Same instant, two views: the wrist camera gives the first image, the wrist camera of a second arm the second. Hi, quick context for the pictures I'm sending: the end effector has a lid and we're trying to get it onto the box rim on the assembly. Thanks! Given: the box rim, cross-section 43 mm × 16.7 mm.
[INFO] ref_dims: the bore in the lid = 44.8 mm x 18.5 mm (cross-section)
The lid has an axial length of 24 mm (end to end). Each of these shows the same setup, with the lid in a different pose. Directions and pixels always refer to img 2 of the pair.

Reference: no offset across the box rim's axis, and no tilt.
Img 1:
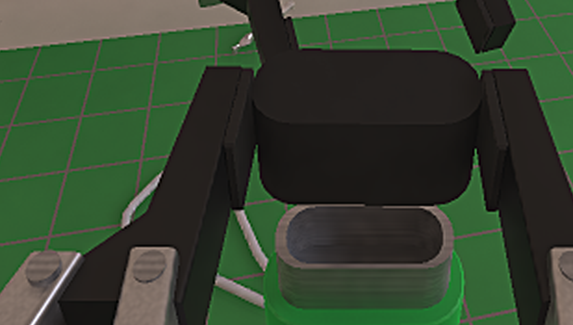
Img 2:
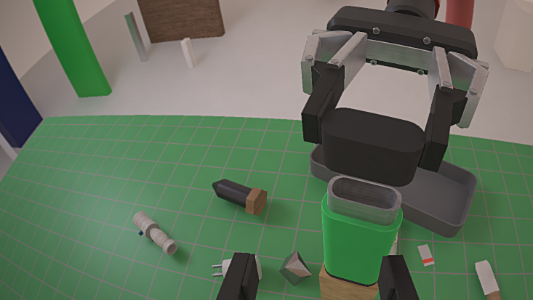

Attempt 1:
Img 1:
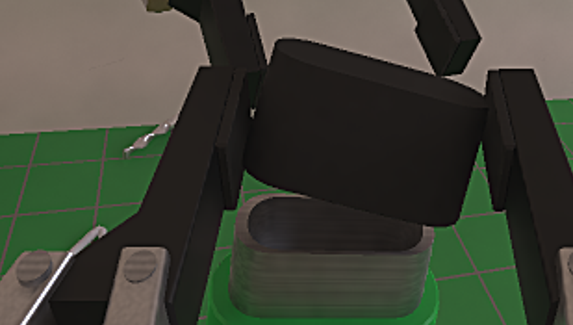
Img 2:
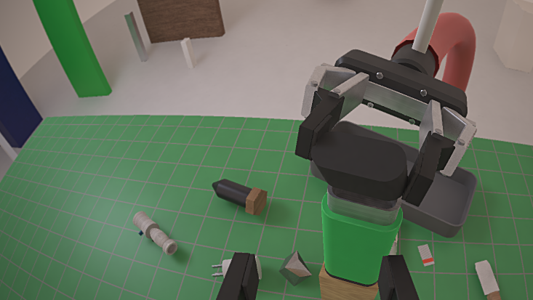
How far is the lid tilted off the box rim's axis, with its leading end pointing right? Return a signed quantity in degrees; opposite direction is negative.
+12

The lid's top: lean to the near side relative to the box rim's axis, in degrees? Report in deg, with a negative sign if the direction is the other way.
+14

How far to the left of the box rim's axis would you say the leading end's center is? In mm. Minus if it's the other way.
+1.0

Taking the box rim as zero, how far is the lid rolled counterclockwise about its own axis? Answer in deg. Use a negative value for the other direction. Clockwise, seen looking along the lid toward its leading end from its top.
-6

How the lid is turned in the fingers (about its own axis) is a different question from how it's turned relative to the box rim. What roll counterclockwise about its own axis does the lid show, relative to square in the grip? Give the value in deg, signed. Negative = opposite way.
+4
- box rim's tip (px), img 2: [364, 192]
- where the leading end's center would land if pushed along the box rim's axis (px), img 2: [363, 189]

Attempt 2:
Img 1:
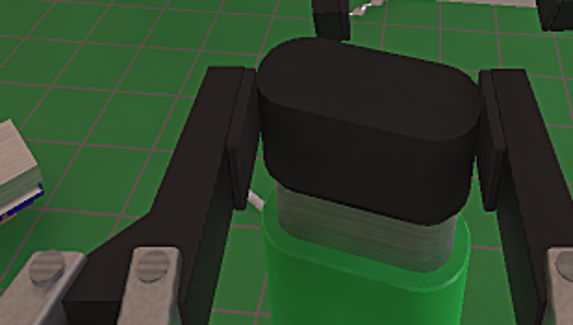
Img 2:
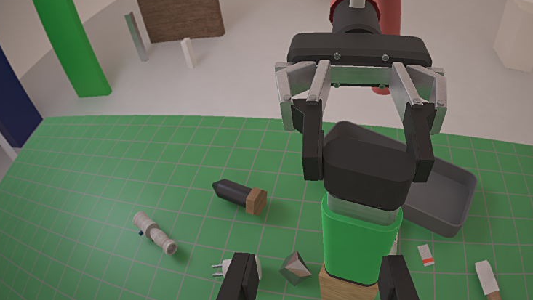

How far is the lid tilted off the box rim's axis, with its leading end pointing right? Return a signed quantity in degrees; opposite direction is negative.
0

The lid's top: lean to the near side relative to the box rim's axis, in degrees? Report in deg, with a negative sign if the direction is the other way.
0

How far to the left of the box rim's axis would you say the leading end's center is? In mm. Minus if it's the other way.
+0.1

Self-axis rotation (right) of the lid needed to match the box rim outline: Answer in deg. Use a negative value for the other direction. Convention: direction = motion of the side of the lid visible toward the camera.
0

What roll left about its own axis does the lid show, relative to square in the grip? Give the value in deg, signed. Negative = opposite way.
+16
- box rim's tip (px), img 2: [364, 192]
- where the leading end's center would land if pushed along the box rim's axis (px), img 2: [364, 192]

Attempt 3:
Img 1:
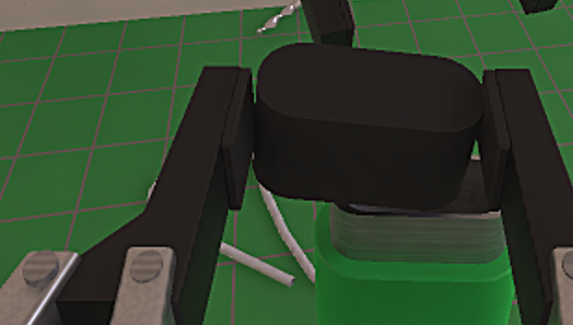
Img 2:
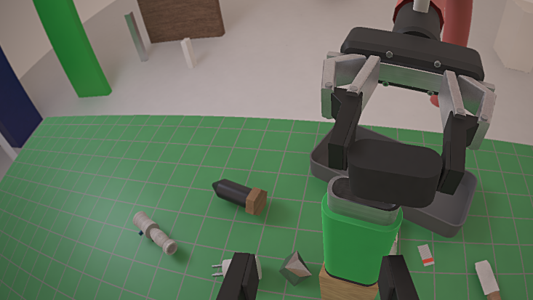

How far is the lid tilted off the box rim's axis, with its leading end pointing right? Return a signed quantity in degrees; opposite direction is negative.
+6

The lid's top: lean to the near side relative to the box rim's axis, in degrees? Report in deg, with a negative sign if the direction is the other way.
-1

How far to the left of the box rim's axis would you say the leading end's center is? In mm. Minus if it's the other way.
-14.5

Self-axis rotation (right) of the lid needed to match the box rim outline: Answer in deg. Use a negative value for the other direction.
-1

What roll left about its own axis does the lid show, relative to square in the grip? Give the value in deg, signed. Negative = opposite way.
+1
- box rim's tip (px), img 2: [364, 192]
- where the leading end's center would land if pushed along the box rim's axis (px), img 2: [389, 197]
